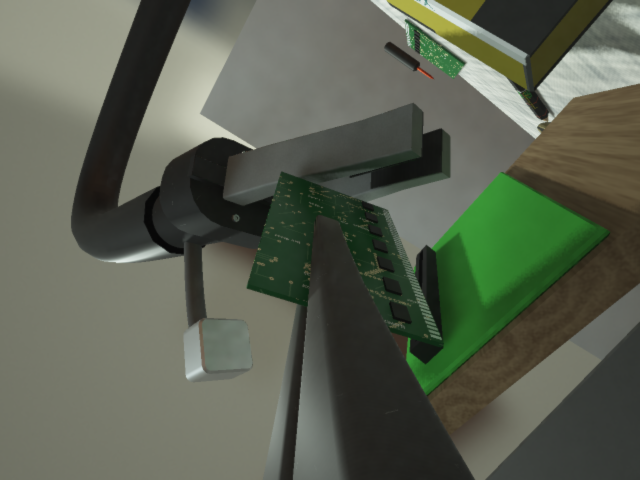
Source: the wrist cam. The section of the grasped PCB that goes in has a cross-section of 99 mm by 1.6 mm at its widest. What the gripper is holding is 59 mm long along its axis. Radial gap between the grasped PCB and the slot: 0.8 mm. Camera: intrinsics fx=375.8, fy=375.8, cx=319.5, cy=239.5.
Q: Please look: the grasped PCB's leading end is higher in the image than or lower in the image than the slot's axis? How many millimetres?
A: higher, 5 mm
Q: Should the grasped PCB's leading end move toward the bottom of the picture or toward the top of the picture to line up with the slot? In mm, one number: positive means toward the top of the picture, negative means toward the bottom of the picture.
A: -5
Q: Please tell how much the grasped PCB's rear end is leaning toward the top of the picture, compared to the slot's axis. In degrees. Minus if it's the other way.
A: -18
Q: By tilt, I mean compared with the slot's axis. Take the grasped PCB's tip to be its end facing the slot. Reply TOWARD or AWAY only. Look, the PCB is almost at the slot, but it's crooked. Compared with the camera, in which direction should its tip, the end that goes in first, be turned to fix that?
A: TOWARD
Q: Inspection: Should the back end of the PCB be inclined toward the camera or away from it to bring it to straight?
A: The back end should be inclined 14° away from the camera.
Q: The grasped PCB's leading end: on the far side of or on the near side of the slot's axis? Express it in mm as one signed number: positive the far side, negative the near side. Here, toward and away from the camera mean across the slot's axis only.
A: -25
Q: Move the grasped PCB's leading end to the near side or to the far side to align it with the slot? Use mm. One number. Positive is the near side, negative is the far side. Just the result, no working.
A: -25
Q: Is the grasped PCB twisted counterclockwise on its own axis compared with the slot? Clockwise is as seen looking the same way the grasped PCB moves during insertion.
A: no
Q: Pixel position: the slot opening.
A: (420, 283)
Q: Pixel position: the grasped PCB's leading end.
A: (407, 259)
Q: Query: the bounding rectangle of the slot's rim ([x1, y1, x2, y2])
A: [415, 250, 422, 340]
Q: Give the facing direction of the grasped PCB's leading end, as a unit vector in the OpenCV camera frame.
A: [0.93, 0.31, 0.17]
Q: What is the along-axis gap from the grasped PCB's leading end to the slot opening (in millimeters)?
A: 16 mm
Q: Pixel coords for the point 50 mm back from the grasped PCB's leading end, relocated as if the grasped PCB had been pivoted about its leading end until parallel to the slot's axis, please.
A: (310, 184)
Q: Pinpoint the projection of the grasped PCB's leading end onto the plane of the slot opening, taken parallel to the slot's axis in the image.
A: (439, 283)
